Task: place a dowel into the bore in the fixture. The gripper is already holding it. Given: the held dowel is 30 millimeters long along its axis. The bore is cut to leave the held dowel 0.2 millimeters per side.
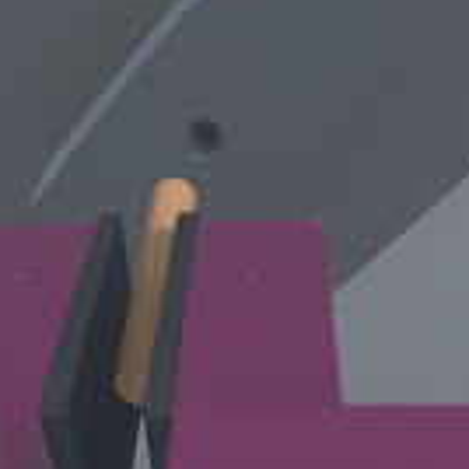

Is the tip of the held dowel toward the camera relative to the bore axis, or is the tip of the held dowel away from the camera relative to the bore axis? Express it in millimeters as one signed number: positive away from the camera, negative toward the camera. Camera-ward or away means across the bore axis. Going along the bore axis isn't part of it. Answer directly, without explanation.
-3.6
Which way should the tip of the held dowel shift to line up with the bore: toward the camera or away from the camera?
away
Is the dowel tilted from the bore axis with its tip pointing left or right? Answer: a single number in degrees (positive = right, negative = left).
-0.6
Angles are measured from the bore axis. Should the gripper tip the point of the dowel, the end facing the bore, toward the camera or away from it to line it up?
Away from it
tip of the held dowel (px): (174, 197)
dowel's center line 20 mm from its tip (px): (155, 309)
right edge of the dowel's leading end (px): (195, 200)
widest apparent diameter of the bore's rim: 38 px
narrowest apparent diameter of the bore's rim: 34 px
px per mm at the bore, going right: 6.9
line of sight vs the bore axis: 26.1 deg
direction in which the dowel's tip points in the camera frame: [0.00, -0.69, 0.72]
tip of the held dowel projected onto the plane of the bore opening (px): (191, 114)
